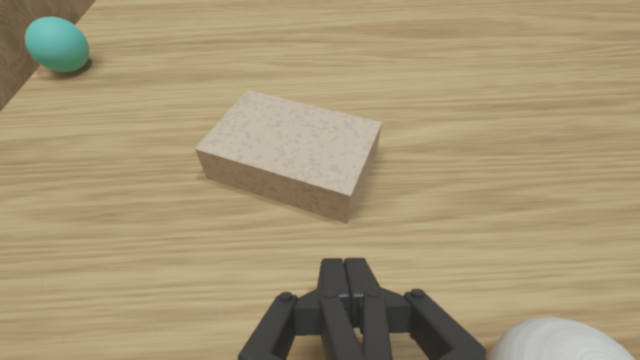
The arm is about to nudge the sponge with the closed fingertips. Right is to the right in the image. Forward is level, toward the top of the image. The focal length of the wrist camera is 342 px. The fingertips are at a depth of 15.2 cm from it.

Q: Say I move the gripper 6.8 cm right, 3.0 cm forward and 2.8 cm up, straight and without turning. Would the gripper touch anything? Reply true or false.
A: false

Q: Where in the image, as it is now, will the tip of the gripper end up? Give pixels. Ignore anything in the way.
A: (498, 178)

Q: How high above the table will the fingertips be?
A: 5.0 cm
